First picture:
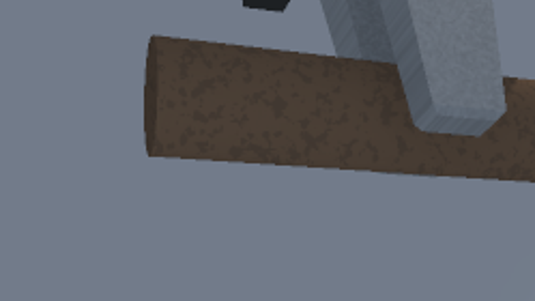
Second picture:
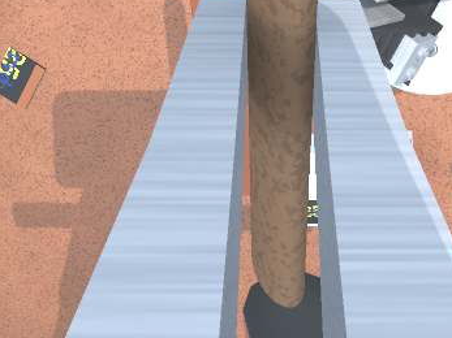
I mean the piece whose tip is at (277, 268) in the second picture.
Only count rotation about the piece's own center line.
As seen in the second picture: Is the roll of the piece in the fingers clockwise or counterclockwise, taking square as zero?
Counterclockwise

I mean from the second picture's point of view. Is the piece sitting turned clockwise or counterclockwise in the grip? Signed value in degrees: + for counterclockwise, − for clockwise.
16.9
